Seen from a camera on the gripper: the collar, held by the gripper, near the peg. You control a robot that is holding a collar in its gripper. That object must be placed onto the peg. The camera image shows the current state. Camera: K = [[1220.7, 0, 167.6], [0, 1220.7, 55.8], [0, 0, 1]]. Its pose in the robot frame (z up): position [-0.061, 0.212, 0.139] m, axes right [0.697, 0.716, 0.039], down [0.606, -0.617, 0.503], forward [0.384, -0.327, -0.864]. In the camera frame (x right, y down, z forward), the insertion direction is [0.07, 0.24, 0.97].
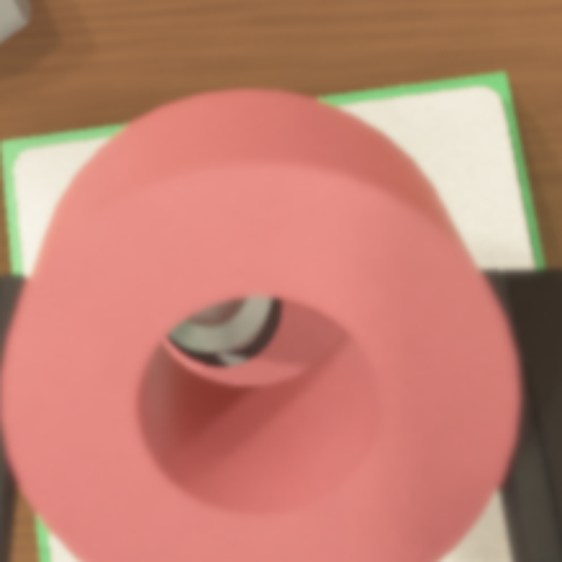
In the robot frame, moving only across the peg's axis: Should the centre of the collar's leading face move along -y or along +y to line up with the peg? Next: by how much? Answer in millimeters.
-y, 1.8 mm
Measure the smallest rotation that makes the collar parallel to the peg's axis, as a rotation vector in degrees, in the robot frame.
[-18, -22, -1]
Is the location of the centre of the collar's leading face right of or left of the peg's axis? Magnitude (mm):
right, 3.6 mm
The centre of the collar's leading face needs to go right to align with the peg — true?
no
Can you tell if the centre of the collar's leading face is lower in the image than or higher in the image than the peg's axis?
lower
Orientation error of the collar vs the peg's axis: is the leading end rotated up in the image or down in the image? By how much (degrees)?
up, 28°
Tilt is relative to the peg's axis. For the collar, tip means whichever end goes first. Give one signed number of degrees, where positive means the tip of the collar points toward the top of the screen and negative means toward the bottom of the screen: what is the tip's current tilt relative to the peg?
28
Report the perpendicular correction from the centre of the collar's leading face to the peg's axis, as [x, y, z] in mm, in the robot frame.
[-3.2, -1.8, -1.4]
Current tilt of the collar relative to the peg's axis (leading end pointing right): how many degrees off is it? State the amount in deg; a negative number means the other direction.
-2
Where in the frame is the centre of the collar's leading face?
(248, 294)
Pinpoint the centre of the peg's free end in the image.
(208, 285)
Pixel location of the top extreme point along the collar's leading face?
(249, 88)
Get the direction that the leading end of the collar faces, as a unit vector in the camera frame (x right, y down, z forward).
[0.03, -0.25, 0.97]
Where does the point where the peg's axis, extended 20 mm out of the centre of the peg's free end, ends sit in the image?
(198, 270)
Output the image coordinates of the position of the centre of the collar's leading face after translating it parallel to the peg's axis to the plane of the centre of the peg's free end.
(249, 304)
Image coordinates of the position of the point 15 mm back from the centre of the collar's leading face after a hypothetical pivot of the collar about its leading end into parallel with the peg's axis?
(247, 282)
